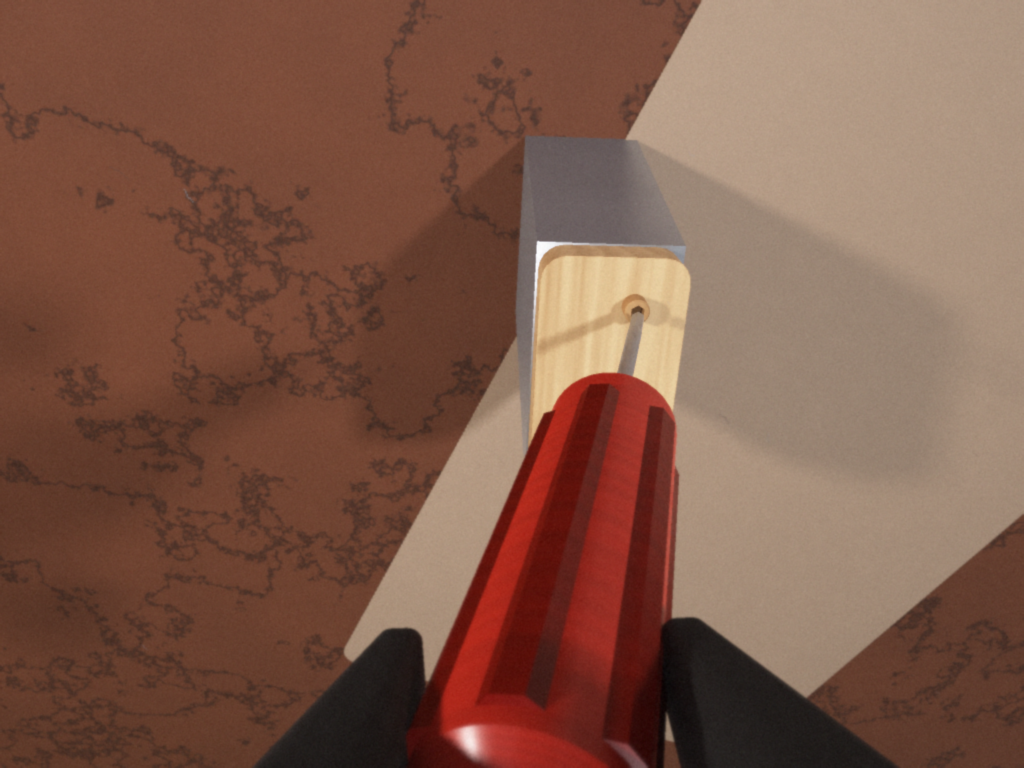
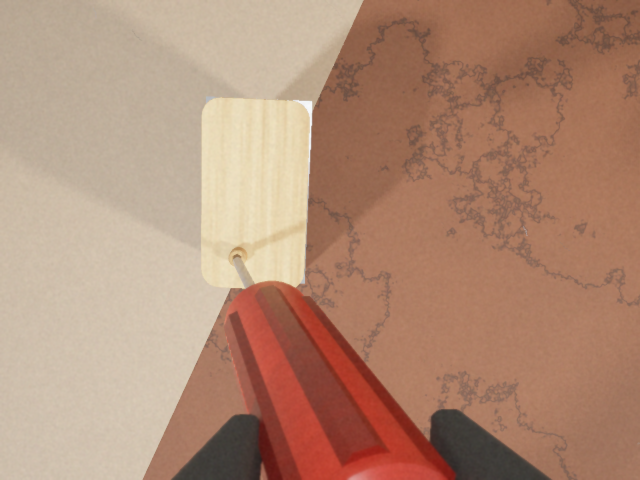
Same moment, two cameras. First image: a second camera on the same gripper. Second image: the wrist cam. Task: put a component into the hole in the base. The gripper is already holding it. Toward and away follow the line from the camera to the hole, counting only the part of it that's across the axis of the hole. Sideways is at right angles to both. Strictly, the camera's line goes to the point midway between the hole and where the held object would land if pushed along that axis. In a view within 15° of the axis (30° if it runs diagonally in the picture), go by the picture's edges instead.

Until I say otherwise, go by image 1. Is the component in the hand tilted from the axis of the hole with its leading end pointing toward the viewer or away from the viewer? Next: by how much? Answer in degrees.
away, 8°
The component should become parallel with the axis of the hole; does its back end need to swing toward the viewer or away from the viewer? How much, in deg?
away, 8°
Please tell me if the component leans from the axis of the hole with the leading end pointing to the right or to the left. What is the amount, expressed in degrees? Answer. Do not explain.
right, 12°
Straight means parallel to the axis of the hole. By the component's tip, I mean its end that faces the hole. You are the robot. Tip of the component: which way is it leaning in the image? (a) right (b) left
a
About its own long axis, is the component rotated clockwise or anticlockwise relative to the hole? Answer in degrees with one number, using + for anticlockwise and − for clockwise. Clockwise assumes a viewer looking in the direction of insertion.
4
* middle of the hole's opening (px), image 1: (637, 312)
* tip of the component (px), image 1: (638, 317)
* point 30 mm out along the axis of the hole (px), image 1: (664, 363)
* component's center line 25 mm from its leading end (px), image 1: (628, 357)
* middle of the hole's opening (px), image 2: (237, 258)
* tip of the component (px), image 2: (237, 261)
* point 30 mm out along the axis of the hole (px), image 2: (223, 283)
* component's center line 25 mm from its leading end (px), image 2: (248, 282)
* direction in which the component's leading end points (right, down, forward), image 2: [-0.27, -0.21, 0.94]
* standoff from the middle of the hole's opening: 3 mm
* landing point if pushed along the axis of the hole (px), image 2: (238, 258)
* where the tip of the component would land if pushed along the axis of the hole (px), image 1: (635, 312)
